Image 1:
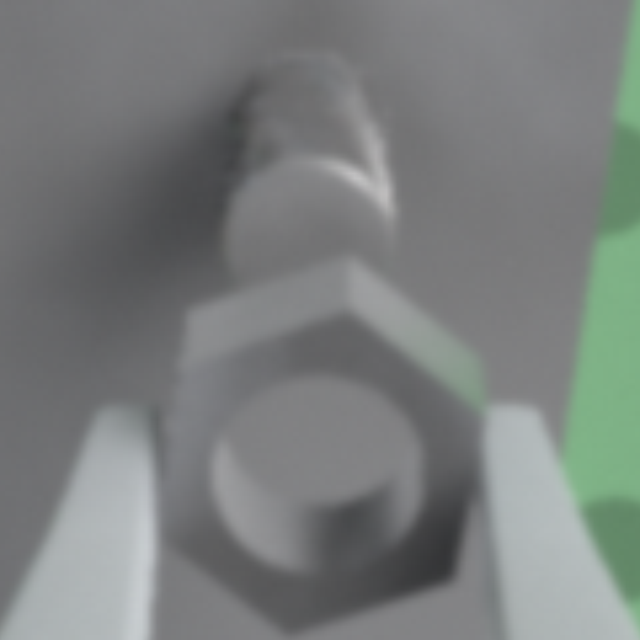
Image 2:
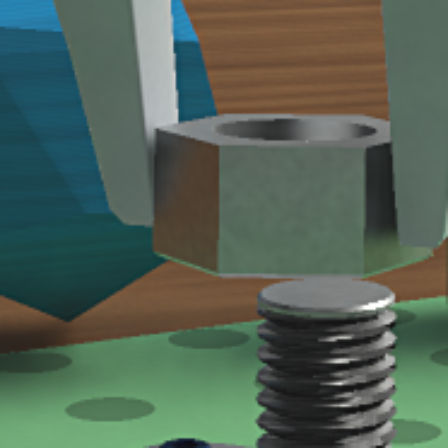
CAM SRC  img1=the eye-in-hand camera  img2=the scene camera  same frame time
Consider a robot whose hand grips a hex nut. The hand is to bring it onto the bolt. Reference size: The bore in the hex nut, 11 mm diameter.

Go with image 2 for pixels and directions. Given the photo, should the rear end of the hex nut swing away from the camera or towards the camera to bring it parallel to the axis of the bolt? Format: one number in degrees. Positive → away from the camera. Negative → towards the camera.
-2.7
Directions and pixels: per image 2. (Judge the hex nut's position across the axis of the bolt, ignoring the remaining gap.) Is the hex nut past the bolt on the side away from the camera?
No
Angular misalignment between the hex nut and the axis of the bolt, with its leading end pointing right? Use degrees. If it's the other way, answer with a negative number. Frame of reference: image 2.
-0.9
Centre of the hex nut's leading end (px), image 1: [319, 411]
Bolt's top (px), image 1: [307, 242]
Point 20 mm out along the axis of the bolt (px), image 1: [306, 399]
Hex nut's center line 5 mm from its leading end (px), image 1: [319, 448]
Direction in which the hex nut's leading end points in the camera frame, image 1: [0.00, -0.23, 0.97]
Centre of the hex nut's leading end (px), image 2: [293, 257]
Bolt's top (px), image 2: [326, 292]
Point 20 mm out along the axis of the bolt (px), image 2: [326, 5]
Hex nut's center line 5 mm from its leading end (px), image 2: [294, 182]
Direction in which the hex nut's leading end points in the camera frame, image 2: [-0.02, 0.99, 0.13]
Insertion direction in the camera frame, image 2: [-0.01, 0.98, 0.18]
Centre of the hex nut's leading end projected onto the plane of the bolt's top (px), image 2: [293, 320]
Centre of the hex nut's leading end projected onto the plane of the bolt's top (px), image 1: [319, 377]
